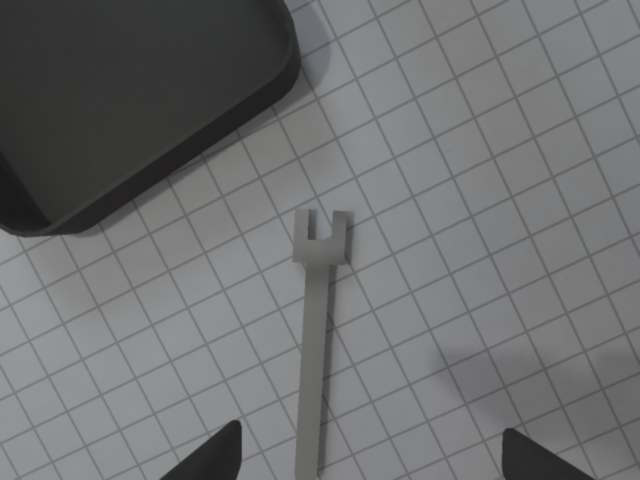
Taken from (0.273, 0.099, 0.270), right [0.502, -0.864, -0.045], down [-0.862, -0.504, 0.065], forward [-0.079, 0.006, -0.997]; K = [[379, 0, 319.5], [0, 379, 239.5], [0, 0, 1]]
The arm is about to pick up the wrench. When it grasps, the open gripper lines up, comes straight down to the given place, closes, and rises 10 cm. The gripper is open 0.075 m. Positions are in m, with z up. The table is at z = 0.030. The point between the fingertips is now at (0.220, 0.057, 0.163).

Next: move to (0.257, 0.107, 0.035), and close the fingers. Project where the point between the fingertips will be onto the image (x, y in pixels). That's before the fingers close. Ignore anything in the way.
(312, 231)

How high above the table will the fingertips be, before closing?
0.005 m

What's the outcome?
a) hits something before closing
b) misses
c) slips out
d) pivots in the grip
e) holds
e
